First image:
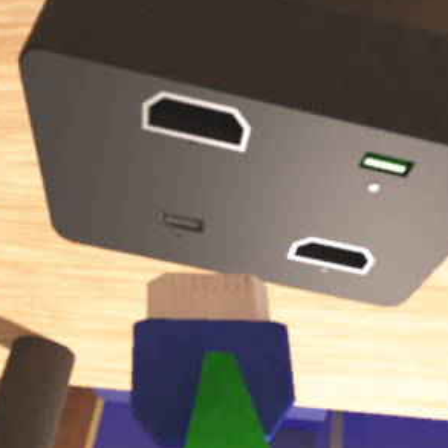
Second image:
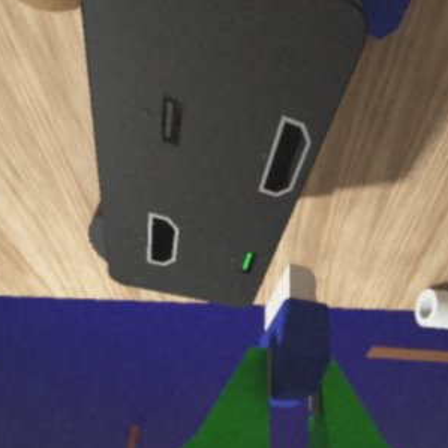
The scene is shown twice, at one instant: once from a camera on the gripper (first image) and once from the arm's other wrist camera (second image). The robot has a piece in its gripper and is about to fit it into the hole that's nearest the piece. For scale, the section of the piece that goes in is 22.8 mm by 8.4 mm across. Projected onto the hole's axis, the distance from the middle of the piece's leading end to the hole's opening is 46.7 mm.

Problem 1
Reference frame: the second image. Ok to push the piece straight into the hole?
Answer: No. Swing the piece's back end 3° right and 10° toward the camera, pivoting on its leading end. Twist it 3° clockwise, as seen from its back end. Move the piece 0.6 mm right and 9.5 mm toward the camera. Then guide it straight in.
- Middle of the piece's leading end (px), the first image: (207, 285)
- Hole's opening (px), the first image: (196, 120)
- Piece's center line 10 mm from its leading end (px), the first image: (209, 331)
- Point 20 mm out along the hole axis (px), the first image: (182, 183)
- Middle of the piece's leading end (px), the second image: (291, 289)
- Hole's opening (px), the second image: (285, 161)
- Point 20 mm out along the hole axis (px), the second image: (287, 199)
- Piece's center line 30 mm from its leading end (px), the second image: (290, 395)
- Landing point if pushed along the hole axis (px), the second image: (285, 188)
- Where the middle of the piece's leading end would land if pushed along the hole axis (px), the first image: (236, 117)
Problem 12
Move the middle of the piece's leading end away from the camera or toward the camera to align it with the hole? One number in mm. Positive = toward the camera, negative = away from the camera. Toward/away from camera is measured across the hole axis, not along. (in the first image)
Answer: -3.3
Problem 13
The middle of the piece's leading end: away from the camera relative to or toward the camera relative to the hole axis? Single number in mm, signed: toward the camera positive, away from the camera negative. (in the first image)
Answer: 3.3
